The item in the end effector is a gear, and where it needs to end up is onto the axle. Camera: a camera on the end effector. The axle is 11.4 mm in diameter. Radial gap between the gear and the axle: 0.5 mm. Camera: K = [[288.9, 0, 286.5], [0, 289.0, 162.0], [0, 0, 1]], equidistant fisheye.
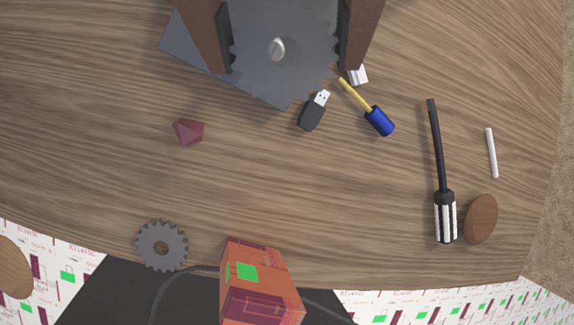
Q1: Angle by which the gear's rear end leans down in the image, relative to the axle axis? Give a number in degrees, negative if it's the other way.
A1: 0

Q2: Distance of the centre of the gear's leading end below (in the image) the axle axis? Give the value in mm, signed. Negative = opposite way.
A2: -0.8

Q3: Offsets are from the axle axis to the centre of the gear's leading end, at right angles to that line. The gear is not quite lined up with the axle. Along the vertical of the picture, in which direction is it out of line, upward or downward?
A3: Upward

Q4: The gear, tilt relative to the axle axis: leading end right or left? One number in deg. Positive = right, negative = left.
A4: 4

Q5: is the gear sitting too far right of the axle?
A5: yes

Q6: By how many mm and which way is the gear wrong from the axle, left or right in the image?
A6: 5.4 mm right
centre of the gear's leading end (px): [284, 50]
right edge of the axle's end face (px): [282, 50]
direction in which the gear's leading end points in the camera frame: [0.04, -0.45, 0.89]
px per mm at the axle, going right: 2.2
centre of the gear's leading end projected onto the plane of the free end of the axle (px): [283, 48]
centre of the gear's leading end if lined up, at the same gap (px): [271, 52]
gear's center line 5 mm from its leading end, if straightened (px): [285, 51]
